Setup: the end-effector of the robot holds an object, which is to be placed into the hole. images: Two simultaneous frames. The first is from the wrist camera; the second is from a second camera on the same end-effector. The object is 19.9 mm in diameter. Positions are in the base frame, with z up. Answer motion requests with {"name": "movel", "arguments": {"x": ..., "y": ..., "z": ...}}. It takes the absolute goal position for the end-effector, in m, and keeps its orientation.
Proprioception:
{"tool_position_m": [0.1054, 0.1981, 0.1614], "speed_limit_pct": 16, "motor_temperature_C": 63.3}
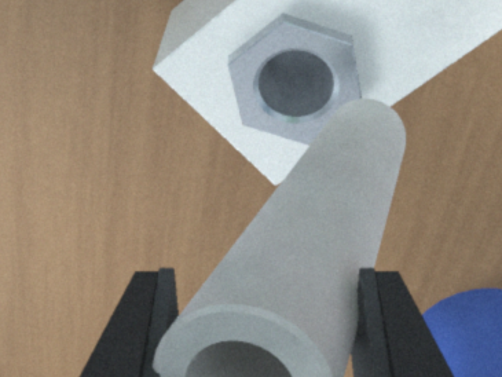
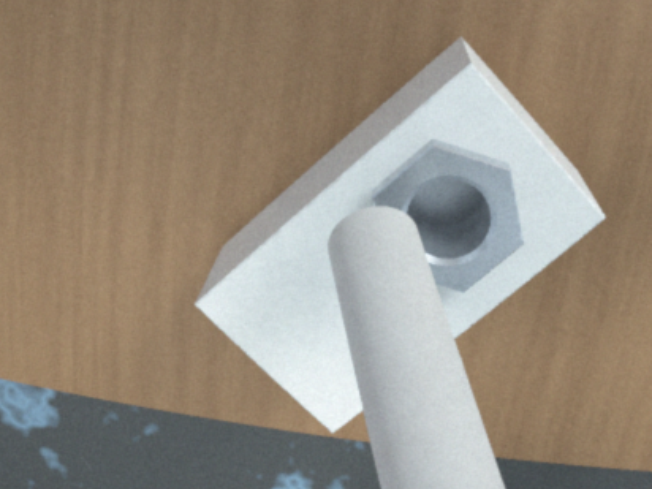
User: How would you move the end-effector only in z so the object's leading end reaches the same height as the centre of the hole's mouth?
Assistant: {"name": "movel", "arguments": {"x": 0.1054, "y": 0.1981, "z": 0.1407}}

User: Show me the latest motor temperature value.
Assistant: 63.3 C
